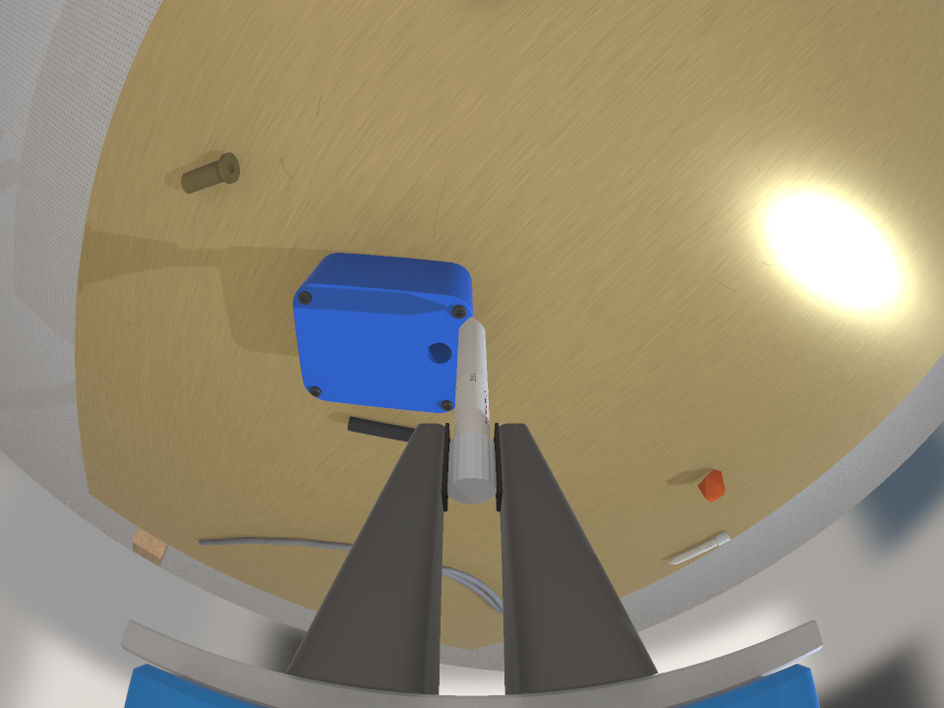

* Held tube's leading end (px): (471, 319)
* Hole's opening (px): (439, 353)
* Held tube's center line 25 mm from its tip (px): (471, 367)
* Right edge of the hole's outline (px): (451, 353)
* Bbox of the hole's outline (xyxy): [426, 342, 451, 363]
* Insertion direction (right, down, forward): [-0.01, -0.57, 0.82]
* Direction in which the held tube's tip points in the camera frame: [0.00, -0.61, 0.79]
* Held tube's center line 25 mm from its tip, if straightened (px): (473, 363)
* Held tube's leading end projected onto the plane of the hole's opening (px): (471, 310)

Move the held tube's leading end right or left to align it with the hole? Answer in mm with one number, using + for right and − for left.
-10.9

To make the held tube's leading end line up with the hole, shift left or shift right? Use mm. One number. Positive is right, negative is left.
-10.9

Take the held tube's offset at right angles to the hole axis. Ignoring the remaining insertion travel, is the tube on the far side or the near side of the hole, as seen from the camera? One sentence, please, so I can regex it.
It is on the near side.

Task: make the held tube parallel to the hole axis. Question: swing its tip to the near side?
No
